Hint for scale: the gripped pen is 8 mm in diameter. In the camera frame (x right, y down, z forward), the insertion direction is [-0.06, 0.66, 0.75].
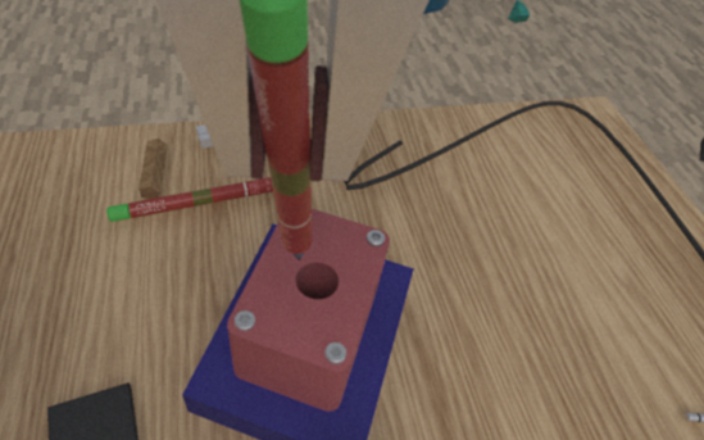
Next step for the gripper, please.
Tilt the gripped pen's rear end 2° right and 18° away from the camera, pivoting on its leading end. Shift the gripped pen 6.5 mm right and 12.6 mm away from the camera. Then guide it straight in.
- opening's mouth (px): (317, 280)
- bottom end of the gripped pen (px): (299, 259)
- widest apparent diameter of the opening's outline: 43 px
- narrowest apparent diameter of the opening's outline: 37 px
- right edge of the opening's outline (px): (338, 282)
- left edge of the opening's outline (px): (295, 278)
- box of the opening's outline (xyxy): [295, 262, 338, 299]
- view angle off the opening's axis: 32°
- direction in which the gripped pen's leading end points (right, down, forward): [-0.01, 0.40, 0.92]
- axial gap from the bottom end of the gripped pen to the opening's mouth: 30.7 mm
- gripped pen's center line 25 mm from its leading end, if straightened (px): (302, 204)
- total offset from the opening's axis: 14.2 mm
